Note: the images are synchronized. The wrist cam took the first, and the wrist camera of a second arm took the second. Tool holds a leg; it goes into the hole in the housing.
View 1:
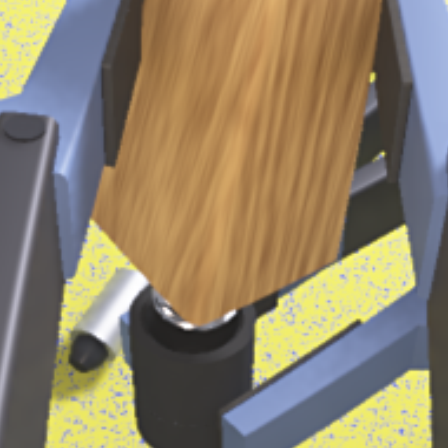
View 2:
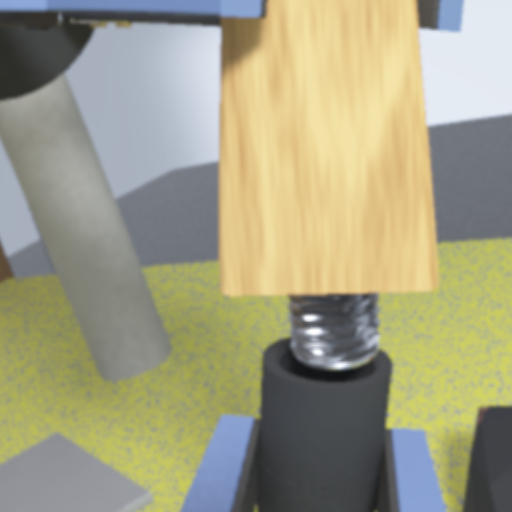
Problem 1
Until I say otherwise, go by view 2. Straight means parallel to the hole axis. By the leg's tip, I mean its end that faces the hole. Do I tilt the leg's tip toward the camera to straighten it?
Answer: Yes.

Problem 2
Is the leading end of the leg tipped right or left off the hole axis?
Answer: Right

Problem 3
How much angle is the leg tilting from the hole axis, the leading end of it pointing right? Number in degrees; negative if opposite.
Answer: 6.2

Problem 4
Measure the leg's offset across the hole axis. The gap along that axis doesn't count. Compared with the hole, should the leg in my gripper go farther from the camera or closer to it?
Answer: It should go farther from the camera.

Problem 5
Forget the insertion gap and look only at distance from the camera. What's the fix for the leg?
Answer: Move it away from the camera.
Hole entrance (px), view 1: (192, 316)
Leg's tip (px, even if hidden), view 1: (192, 301)
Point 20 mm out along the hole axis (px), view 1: (192, 243)
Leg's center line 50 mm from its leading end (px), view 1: (243, 97)
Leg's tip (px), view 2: (335, 349)
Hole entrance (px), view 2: (327, 359)
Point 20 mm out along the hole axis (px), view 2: (335, 253)
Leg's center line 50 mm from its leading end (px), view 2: (324, 66)
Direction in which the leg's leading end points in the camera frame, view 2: [0.02, 0.90, 0.43]
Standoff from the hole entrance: 3 mm
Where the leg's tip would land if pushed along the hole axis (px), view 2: (334, 362)
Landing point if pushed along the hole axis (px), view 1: (192, 310)

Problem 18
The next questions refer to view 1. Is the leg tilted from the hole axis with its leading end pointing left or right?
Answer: Left

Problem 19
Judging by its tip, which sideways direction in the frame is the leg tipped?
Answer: Left
